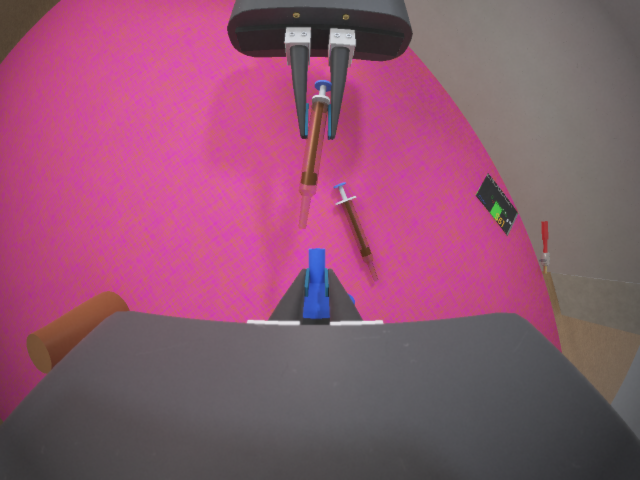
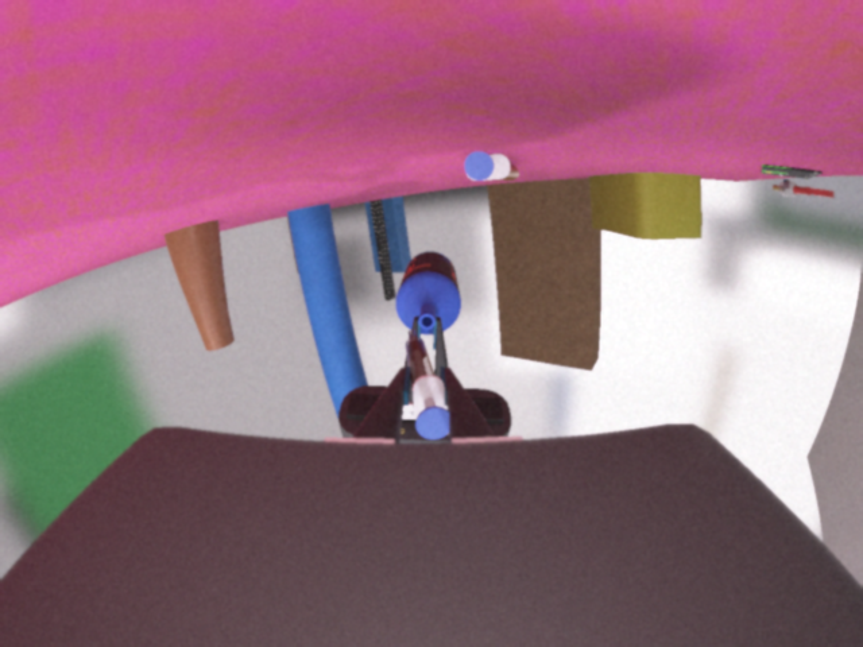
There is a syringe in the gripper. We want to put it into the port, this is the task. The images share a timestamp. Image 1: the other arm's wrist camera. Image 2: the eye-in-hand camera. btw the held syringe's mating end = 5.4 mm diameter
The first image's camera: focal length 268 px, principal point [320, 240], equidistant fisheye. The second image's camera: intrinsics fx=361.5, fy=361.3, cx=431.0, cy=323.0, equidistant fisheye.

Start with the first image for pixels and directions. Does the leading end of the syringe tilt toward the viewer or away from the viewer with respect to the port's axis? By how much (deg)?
toward, 5°

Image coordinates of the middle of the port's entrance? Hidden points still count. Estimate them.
[316, 248]

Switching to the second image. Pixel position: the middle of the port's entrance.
[427, 321]

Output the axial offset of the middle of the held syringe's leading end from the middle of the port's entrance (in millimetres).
12 mm

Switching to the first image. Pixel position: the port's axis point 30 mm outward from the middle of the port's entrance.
[316, 197]

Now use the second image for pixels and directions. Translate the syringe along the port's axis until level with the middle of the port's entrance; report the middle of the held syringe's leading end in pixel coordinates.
[413, 324]

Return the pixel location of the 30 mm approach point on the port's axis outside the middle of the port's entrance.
[425, 343]

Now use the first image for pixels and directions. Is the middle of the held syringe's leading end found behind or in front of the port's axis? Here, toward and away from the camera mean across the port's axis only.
in front

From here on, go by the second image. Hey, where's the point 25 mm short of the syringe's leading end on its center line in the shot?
[415, 347]

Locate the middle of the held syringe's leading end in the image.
[411, 332]

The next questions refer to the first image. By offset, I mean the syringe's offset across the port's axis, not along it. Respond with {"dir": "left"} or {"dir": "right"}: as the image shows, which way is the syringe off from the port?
{"dir": "left"}

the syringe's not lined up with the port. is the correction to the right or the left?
to the right

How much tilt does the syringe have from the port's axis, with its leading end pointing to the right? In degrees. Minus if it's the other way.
-8

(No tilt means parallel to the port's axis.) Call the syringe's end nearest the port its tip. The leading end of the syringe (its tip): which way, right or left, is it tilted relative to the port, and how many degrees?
Left, 8°

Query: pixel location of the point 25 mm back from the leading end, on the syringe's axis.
[308, 185]

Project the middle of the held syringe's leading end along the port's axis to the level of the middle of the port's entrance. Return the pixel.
[302, 249]

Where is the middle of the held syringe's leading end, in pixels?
[302, 228]

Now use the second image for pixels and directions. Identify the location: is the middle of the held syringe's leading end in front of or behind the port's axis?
behind
